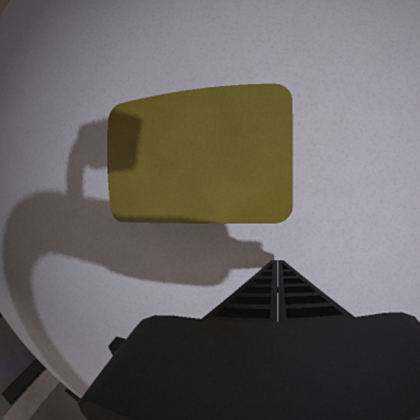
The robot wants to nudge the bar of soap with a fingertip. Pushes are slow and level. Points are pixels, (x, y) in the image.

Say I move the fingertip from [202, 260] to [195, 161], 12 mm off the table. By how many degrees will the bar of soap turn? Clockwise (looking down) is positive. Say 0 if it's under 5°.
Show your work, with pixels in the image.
In the image, it goes mostly up.
The center of mass is at [195, 156].
The push's line passes through the center of mass.
Pushing up, through the center of mass, slides it with almost no turn.
Answer: 0
